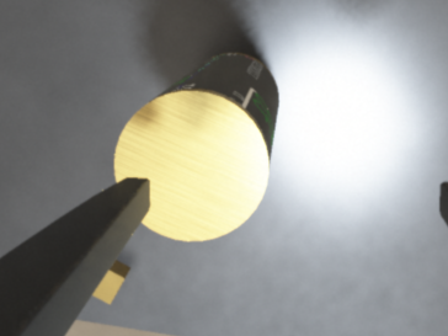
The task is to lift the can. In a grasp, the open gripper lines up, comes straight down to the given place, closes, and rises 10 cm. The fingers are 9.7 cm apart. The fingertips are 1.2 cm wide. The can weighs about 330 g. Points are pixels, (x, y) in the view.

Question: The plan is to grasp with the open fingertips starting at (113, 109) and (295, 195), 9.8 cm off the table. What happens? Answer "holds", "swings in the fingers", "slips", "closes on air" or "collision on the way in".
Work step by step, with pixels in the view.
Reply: Way in: clear.
The fingers overlap it by 2.4 cm from their tips.
Width at the pads: 6.5 cm
Once gripped, the pads press on it head-on.
Weight: about 330 g
Center of mass: (217, 124), 0.2 cm horizontally from the middle of where it's gripped
The pads can hold that.
Answer: holds
